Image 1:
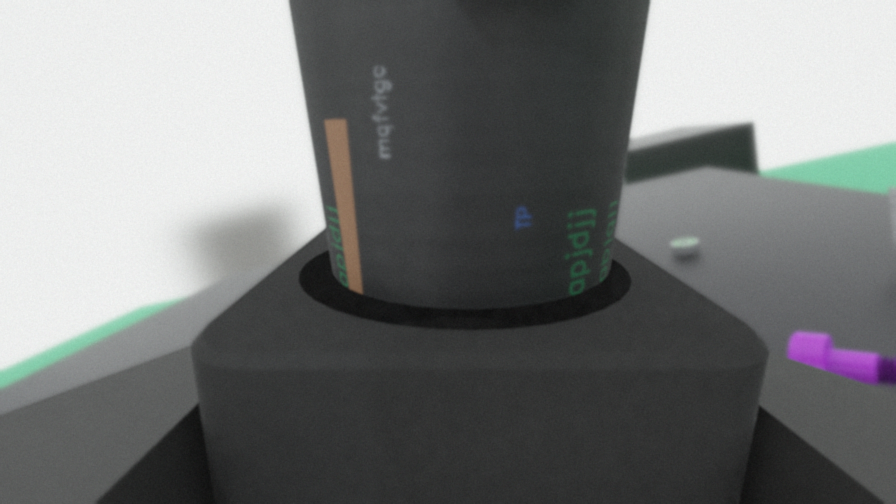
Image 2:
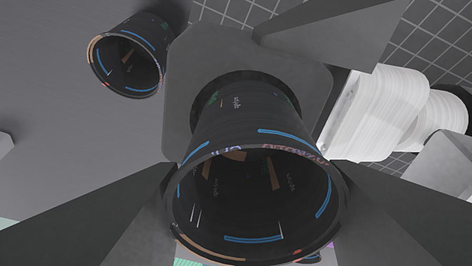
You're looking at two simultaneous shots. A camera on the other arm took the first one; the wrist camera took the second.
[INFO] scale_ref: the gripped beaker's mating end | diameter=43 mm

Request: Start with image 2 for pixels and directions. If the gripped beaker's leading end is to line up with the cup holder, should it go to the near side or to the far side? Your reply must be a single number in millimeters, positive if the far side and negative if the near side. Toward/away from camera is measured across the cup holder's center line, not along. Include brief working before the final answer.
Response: Image 2: leading end at (248, 125), cup holder at (245, 125)
Image 1: leading end at (469, 256), cup holder at (462, 263)
Let g be the gap along the axis, d the offset away from image 2's camera, and s the offset to the right in image 2
s ≈ 1.2 mm
In image 2 it looks 0.2 mm out along the axis: 0.5 g + 0.87 d - 0.01 s = 0.2
In image 1 it looks 1.1 mm out along the axis: 0.96 g - 0.09 d - 0.27 s = 1.1
Solving: g = 1.4 mm, d = -0.6 mm
=> 0.6
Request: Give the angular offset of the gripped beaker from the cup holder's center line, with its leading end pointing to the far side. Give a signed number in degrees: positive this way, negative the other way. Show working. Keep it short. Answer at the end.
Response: If it were straight, the gripped beaker would be seen about 30° from end-on
It's seen about 32° from end-on
Its tail end leans 32 - 30 = 2° to the far side, so its leading end points to the near side
=> -2
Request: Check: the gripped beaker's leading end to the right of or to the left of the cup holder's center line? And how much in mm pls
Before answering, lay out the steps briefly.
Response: Leading end at (248, 125), cup holder at (245, 125)
Gap along the axis ≈ 1.5 mm
Pushed straight in, it lands at (247, 123)
Its miss has a component of 2.6 px right
Scale that way ≈ 2.17 px/mm
Offset = 2.6 / 2.17 = 1.2 mm
=> Right, 1.2 mm
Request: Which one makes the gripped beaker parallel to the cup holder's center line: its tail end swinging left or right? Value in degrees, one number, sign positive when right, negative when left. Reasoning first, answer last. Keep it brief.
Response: Leading end at (248, 125)
50 mm back along its center line: (255, 217)
If it were straight, that would be at (253, 214)
The difference has a component of 1.1 px right
At about 3.54 px/mm, that's 1.1 / 3.54 = 0.3 mm
Its tail end leans asin(0.3 / 50) = 0° that way
=> 0
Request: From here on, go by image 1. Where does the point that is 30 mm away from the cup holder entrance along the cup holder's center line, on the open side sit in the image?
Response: (464, 67)
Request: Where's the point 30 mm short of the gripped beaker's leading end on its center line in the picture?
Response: (467, 55)
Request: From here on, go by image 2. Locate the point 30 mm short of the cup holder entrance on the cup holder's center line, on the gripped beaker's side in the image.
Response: (247, 167)
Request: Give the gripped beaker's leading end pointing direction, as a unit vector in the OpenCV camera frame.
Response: [0.00, -0.55, 0.83]
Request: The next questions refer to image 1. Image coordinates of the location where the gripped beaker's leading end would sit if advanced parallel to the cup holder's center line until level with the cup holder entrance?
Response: (469, 265)
